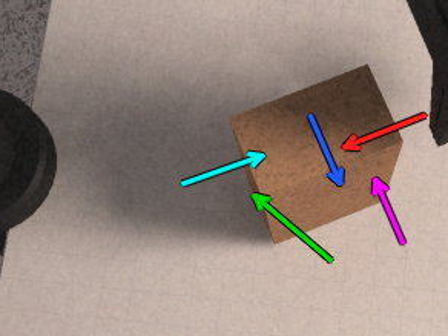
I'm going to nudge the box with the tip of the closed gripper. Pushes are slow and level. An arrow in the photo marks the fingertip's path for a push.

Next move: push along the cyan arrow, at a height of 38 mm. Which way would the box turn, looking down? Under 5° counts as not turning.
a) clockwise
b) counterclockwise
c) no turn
a

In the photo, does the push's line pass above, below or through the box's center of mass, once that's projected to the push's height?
Above it

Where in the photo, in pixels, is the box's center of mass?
(315, 164)

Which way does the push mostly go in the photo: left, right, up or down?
right

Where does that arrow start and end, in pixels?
From (183, 183) to (262, 155)
